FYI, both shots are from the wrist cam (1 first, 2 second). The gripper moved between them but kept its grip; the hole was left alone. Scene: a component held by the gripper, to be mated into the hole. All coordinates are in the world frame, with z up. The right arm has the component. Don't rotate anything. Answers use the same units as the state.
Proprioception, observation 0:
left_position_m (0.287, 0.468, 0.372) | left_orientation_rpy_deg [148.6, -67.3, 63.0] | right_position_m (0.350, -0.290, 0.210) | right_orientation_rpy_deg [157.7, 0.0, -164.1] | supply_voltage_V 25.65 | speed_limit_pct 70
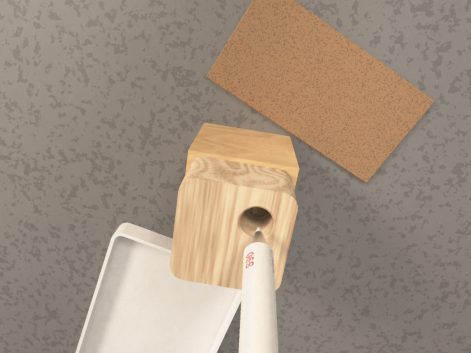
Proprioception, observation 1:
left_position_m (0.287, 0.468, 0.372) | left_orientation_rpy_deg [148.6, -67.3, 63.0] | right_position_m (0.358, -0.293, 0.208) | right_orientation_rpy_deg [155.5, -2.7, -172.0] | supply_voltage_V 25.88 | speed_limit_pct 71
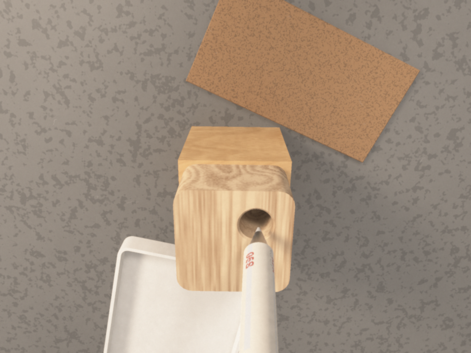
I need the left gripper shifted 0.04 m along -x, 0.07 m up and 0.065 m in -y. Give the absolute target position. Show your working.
Now at (0.287, 0.468, 0.372)
Move by (-0.040, -0.065, 0.070)
x: 0.287 - 0.040 = 0.247
y: 0.468 - 0.065 = 0.403
z: 0.372 + 0.070 = 0.442
=> (0.247, 0.403, 0.442)
